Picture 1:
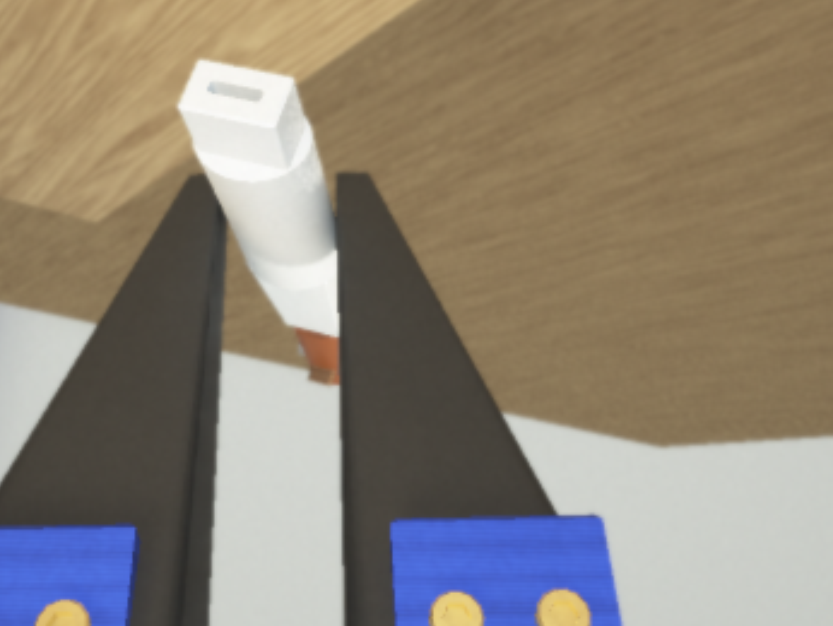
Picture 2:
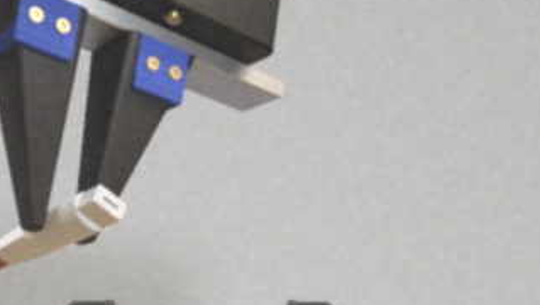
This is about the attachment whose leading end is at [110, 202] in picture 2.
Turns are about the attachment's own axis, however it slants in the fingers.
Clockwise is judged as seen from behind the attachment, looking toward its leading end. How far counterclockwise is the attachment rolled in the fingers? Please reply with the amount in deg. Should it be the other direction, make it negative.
19
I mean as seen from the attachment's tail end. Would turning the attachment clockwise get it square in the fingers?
yes
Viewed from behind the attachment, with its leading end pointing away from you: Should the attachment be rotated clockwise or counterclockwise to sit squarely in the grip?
clockwise
